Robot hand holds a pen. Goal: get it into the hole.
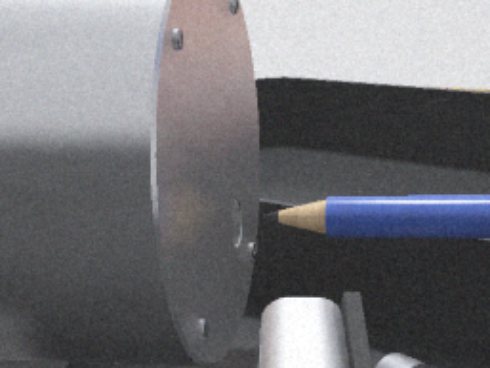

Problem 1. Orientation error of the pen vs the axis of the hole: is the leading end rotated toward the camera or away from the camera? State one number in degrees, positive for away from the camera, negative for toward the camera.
0

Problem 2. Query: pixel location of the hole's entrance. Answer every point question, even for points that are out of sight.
(236, 222)

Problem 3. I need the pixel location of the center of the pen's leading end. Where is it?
(263, 216)

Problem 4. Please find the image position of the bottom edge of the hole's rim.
(236, 245)

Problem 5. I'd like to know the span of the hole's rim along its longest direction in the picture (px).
45 px

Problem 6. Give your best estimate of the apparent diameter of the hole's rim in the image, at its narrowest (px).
10 px

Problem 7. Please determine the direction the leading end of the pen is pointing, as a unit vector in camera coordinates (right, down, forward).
[-0.96, 0.00, 0.27]

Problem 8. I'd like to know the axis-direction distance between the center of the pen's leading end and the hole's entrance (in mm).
6.8 mm

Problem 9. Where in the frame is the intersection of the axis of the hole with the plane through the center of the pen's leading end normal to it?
(261, 222)

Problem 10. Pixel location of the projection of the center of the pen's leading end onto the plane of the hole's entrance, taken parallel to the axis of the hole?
(238, 216)

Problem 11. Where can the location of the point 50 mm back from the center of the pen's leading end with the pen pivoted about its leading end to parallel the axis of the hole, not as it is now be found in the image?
(455, 216)
